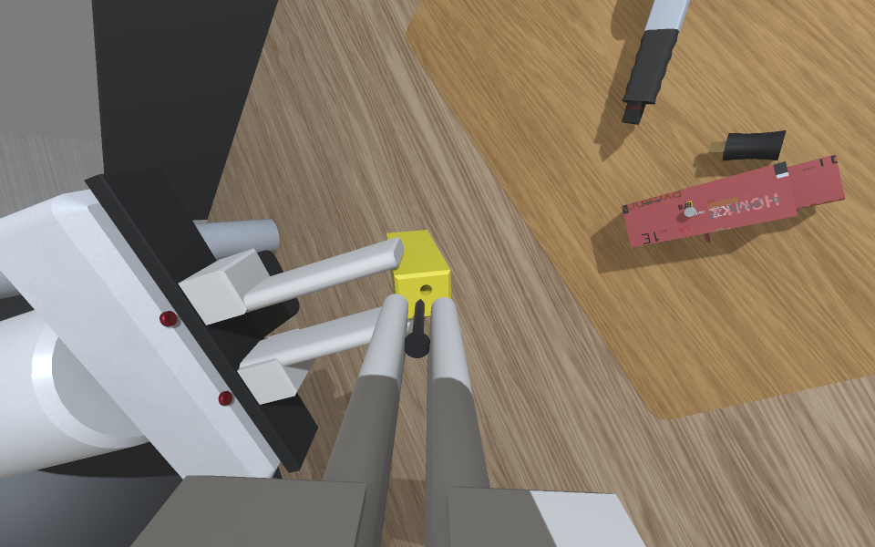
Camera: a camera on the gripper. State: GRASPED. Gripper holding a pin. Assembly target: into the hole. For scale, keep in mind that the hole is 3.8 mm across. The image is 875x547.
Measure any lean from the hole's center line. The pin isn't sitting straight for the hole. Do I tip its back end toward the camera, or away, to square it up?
Away

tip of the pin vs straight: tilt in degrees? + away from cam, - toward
+8°

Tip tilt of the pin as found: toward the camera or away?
As found, the tip is tilted 8° away from the camera.

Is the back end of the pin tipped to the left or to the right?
left

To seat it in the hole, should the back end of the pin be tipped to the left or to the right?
right

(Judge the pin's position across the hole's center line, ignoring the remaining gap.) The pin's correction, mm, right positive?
2.5 mm

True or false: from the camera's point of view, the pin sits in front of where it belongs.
True

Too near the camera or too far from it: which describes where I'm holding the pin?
Too near the camera.
